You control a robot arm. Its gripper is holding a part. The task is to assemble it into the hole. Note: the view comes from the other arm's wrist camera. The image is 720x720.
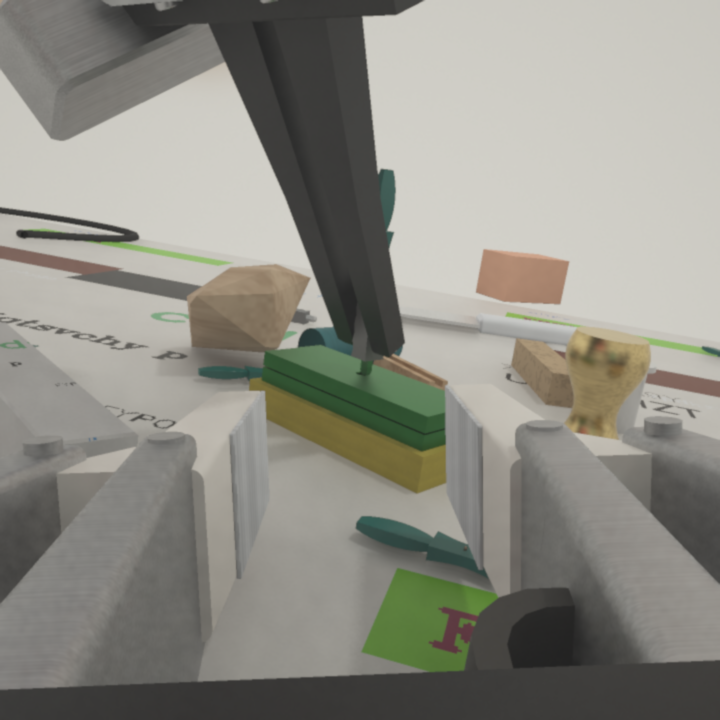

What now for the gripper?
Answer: Swing the part's rear end 2° right, pivoting on its tip. Roll it 8° counterclockwise, as seen from its rear end. Move the part 0.9 mm left and 0.9 mm farther from the camera. Then slide it straight in.
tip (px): [365, 374]
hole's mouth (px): [362, 373]
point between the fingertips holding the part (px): [371, 344]
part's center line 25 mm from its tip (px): [374, 287]
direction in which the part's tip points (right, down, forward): [-0.10, 0.97, 0.23]

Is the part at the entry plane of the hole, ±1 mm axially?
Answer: yes
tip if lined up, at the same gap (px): [362, 373]
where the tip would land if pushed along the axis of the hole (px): [365, 374]
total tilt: 2°
